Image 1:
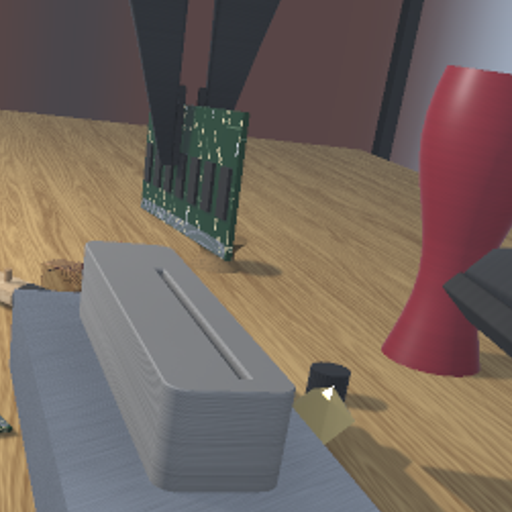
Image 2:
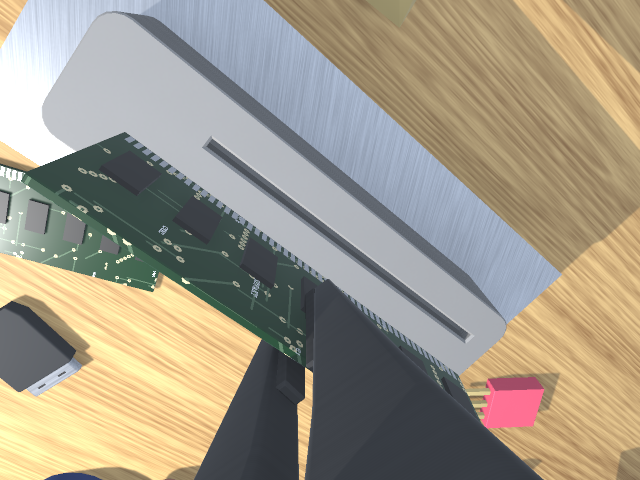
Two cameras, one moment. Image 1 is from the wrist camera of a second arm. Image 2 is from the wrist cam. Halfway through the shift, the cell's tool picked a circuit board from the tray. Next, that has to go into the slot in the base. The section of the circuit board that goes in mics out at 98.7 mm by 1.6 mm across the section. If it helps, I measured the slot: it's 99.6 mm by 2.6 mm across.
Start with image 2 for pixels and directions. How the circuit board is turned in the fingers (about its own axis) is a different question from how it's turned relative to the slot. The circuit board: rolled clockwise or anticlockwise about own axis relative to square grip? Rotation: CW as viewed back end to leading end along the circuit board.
anticlockwise
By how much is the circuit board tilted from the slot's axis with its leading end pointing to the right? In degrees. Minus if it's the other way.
3
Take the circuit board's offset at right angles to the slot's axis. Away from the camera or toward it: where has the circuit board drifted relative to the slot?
Toward it
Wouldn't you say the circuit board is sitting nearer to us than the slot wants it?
Yes
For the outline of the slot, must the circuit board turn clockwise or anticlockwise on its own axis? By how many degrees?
clockwise, 1°
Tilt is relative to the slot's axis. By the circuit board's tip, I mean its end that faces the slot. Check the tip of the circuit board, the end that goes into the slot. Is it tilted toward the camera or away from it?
Away from it
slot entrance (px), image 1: (195, 314)
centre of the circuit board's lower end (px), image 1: (178, 230)
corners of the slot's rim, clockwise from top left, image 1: (157, 269), (164, 270), (248, 375), (238, 375)
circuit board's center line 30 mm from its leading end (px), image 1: (189, 128)
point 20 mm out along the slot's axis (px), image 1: (204, 249)
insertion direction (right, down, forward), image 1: [-0.13, 0.91, 0.39]
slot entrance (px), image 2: (355, 253)
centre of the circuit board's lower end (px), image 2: (308, 269)
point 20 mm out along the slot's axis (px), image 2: (368, 288)
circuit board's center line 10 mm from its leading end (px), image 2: (309, 289)
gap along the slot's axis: 21.6 mm
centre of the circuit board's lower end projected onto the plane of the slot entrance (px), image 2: (303, 233)
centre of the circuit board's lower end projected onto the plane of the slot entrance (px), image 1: (169, 297)
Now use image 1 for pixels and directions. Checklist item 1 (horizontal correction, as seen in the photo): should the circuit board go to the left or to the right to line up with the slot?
Right
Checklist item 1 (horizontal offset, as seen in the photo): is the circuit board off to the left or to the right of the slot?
Left
